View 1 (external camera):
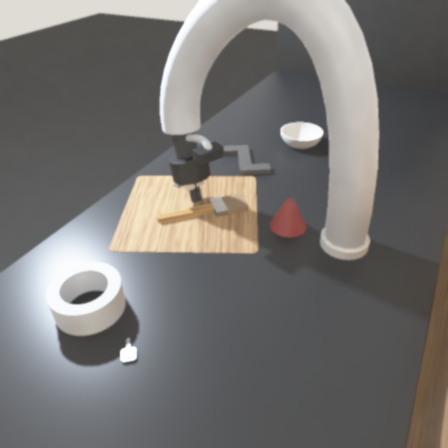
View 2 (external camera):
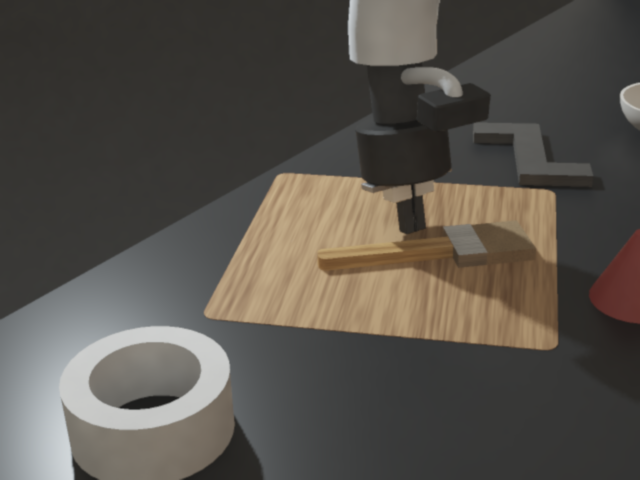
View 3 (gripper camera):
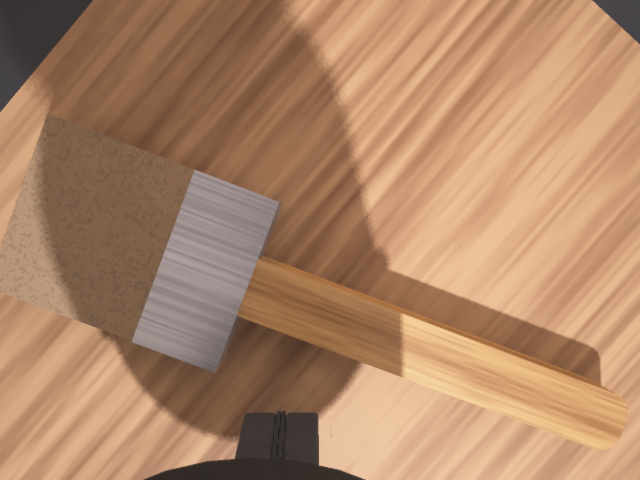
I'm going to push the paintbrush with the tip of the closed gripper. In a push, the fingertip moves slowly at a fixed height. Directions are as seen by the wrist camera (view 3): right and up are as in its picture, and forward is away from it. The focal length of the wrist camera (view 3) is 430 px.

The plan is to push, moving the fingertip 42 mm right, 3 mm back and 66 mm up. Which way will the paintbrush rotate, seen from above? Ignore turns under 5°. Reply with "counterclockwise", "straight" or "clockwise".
counterclockwise

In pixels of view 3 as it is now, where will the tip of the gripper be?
(417, 218)
